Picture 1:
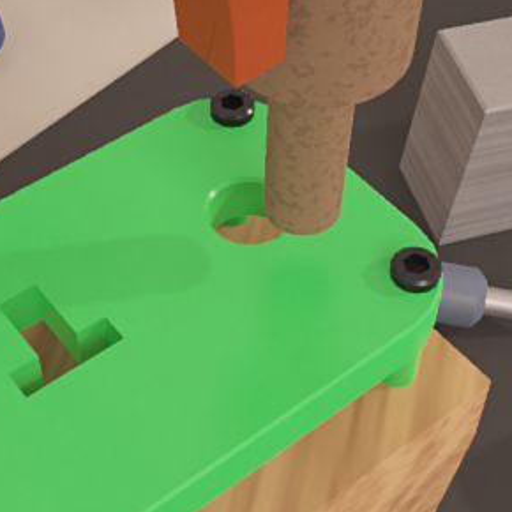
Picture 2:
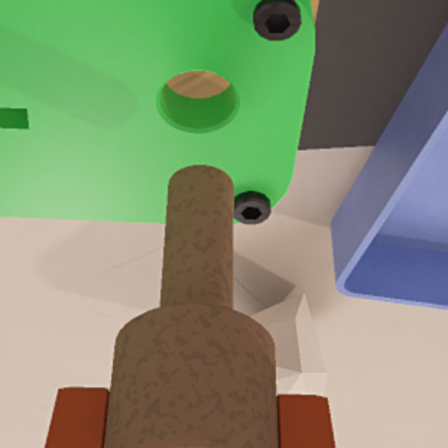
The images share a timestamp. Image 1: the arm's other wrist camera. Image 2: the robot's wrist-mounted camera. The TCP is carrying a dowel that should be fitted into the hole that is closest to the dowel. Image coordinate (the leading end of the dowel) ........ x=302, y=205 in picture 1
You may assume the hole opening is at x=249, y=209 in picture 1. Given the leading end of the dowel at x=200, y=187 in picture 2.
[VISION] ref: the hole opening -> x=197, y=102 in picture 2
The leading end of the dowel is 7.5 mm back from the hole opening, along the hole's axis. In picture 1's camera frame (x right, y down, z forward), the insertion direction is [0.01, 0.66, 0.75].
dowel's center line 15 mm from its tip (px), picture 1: x=310, y=112
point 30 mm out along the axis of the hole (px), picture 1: x=251, y=13
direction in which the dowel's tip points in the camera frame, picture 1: [0.00, 0.63, 0.78]
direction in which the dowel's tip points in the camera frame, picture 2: [0.02, -0.74, 0.67]
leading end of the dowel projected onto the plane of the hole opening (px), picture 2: x=201, y=147
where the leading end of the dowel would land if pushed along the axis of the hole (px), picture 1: x=299, y=247

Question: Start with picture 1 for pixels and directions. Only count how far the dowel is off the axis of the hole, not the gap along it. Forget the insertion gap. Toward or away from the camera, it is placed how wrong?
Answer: Too much toward the camera

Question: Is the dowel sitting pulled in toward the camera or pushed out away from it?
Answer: Pulled in toward the camera, 6 mm.

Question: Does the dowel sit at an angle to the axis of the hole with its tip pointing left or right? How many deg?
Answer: 1 deg left

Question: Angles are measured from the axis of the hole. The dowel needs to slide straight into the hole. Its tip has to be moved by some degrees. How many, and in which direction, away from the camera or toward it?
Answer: 2 degrees, toward the camera.

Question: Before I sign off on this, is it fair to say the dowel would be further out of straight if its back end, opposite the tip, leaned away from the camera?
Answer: No

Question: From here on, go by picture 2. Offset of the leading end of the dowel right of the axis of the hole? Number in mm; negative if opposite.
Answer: 1

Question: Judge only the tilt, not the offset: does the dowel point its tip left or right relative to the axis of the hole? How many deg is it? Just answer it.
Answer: 1 deg right
